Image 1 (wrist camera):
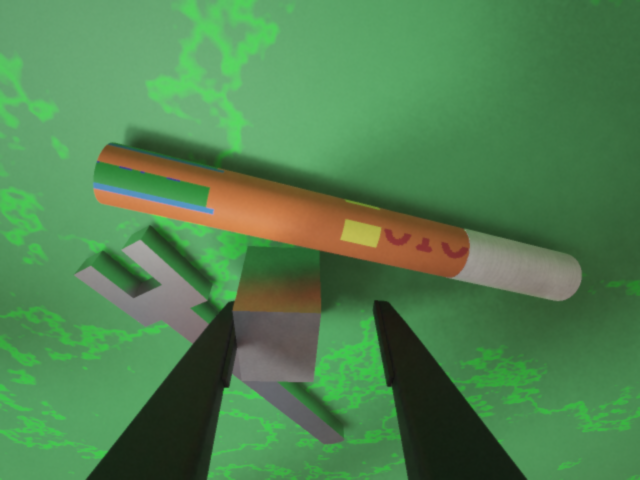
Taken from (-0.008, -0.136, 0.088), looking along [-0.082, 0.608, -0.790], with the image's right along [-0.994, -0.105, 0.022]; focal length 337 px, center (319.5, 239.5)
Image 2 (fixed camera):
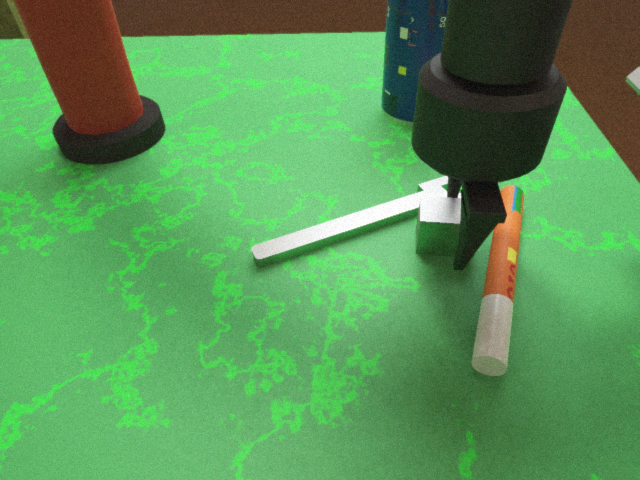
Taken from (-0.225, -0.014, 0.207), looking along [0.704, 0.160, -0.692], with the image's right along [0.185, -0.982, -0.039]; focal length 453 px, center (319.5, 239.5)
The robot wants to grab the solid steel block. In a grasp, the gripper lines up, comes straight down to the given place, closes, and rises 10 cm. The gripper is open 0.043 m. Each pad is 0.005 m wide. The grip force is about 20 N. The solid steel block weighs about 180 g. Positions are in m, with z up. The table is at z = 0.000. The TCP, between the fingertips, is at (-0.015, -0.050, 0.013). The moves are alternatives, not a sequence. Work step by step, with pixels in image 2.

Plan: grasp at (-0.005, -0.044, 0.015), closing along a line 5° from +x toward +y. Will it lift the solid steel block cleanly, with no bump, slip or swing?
Open fingertips: (447, 249) and (441, 203)
Their height above the table: 0.015 m
Way in: clear.
The fingers overlap it by 0.013 m from their tips.
Width at the pads: 0.023 m
Once gripped, the pads press on it head-on.
Weight: about 180 g
Center of mass: (446, 226), 0.002 m horizontally from the middle of where it's gripped
The pads can hold that.
Answer: Yes.

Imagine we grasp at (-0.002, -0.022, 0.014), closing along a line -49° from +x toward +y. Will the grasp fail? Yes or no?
Open fingertips: (380, 230) and (434, 206)
Their height above the table: 0.014 m
Way in: clear.
The fingers overlap it by 0.014 m from their tips.
They meet a corner or a slope.
That's too steep for friction to hold.
Answer: Yes
